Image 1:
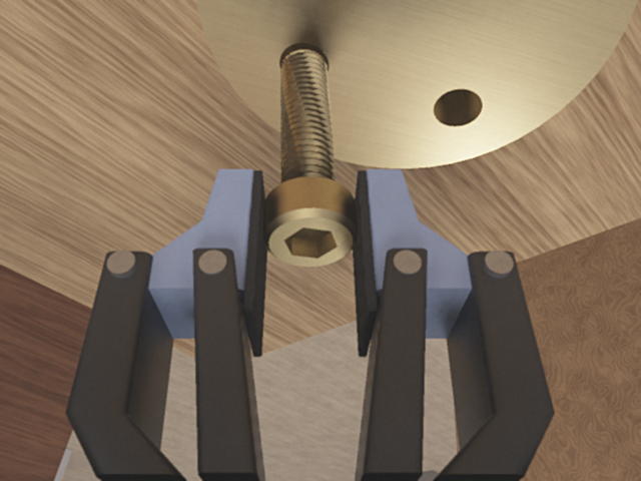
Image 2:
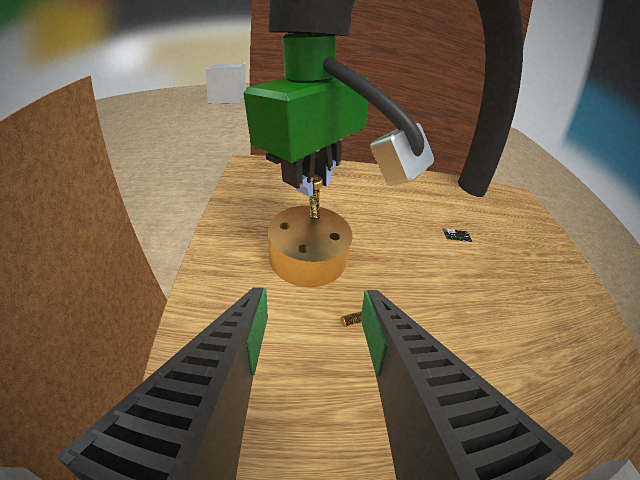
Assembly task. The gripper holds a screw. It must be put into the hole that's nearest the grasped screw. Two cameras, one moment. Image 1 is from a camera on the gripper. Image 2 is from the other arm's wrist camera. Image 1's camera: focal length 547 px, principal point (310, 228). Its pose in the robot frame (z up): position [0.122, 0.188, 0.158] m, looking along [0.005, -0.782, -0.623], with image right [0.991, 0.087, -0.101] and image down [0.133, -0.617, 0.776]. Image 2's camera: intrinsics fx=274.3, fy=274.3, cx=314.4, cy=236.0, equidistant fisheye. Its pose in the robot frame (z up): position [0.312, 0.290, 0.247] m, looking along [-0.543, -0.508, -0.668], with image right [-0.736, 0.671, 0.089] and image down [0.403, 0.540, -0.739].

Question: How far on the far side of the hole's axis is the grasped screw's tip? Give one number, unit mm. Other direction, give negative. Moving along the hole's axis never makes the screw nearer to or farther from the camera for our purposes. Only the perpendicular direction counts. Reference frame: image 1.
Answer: 0.3
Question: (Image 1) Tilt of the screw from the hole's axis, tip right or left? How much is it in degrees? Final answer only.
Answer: Left, 8 degrees
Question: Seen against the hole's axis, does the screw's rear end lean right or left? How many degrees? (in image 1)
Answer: Right, 8 degrees
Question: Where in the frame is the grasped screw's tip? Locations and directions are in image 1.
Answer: (303, 68)
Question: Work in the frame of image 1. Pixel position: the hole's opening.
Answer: (304, 65)
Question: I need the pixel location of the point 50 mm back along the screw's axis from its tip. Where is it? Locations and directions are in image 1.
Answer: (310, 221)
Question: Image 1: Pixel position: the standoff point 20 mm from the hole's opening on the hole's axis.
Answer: (294, 115)
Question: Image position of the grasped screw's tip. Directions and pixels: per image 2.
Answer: (314, 215)
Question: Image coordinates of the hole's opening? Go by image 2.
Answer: (315, 216)
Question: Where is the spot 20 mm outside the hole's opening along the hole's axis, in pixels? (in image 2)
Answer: (316, 203)
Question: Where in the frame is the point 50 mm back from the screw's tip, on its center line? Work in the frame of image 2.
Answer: (314, 182)
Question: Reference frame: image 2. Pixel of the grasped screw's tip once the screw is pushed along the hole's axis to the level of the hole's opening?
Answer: (314, 215)
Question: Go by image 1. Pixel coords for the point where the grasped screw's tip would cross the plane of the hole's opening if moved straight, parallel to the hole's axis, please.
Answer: (304, 66)
